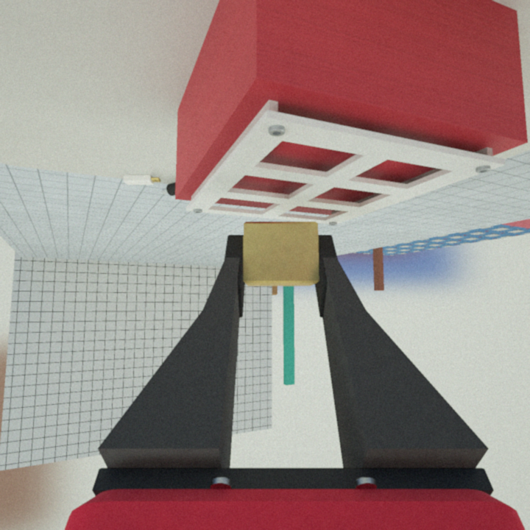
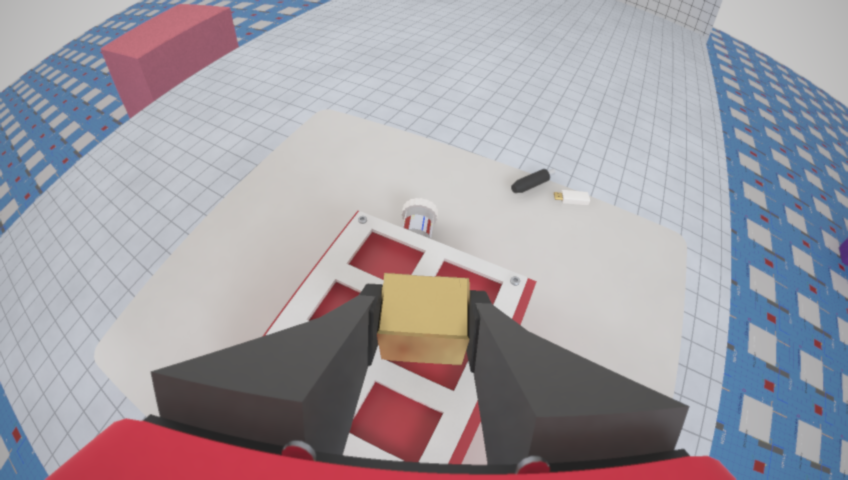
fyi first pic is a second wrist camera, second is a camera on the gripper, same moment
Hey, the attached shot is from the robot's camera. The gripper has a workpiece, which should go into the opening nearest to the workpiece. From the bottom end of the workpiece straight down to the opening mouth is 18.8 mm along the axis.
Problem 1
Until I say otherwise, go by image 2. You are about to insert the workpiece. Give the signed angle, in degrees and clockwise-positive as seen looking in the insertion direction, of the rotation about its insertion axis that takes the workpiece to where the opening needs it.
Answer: +22°
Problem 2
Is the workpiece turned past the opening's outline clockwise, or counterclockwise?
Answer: counterclockwise
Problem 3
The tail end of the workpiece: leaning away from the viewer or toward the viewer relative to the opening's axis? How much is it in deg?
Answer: 0 degrees
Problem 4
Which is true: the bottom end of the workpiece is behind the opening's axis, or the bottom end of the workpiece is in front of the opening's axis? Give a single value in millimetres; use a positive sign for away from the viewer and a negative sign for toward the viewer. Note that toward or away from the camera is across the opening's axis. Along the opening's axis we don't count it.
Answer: -0.9
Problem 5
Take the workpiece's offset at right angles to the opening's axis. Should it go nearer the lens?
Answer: No
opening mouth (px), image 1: (269, 188)
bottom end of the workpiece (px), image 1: (279, 227)
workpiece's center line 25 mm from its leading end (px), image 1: (280, 280)
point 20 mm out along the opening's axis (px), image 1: (269, 229)
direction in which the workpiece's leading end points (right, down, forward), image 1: [0.00, -0.99, 0.12]
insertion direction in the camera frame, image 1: [0.00, -0.99, 0.12]
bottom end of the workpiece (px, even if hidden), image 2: (422, 335)
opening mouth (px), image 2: (432, 351)
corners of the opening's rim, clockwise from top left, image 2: (412, 314), (477, 342), (454, 391), (386, 360)
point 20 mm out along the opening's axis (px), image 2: (434, 333)
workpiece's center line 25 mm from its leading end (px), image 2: (424, 306)
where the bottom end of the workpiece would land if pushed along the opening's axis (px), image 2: (421, 352)
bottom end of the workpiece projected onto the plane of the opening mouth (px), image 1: (279, 187)
